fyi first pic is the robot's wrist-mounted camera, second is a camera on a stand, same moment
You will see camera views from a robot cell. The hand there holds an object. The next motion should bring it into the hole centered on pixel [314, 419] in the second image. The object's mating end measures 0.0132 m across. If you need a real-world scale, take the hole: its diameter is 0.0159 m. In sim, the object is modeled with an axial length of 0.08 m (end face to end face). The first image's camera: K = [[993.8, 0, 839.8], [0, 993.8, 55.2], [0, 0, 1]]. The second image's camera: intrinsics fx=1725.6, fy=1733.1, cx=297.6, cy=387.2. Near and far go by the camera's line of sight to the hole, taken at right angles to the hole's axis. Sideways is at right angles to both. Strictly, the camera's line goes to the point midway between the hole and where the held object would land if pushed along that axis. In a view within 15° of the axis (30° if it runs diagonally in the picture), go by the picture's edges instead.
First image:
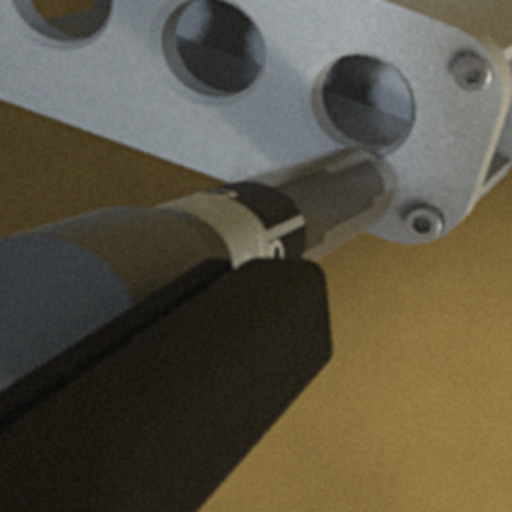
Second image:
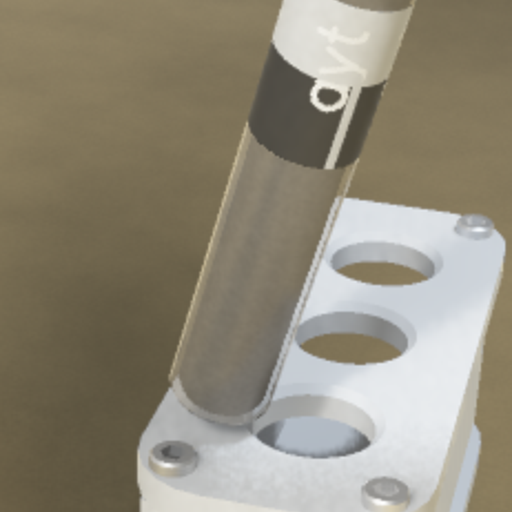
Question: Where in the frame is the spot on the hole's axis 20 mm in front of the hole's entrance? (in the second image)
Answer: [324, 279]
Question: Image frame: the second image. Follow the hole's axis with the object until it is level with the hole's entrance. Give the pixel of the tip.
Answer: [217, 420]
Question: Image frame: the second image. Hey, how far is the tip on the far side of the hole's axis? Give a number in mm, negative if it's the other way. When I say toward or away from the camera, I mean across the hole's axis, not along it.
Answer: -1
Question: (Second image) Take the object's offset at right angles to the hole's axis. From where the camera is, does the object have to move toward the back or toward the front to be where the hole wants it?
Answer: back
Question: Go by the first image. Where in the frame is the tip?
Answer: [349, 189]
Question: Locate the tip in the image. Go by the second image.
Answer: [218, 393]
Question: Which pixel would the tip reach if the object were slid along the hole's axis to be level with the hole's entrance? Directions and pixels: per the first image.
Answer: [362, 181]
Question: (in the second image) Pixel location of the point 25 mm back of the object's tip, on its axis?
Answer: [270, 236]
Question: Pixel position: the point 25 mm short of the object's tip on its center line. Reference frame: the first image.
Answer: [290, 217]
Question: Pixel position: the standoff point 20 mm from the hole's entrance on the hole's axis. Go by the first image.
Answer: [286, 143]
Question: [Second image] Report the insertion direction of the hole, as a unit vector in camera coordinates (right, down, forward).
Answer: [-0.05, 0.86, 0.51]
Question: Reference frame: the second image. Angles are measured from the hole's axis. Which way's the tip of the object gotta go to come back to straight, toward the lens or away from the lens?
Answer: Toward
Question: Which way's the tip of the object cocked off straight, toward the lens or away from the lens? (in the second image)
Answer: Away
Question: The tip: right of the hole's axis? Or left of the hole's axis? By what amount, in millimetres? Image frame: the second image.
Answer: 12 mm left
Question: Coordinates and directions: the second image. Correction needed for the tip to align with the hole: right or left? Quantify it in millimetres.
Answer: 12 mm right
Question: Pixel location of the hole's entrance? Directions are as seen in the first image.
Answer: [357, 105]
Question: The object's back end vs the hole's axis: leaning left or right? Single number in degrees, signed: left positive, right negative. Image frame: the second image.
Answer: -13
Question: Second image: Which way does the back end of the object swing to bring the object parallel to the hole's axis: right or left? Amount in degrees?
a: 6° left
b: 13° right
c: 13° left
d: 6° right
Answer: c
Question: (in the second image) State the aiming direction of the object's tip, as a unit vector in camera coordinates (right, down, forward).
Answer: [-0.27, 0.73, 0.62]
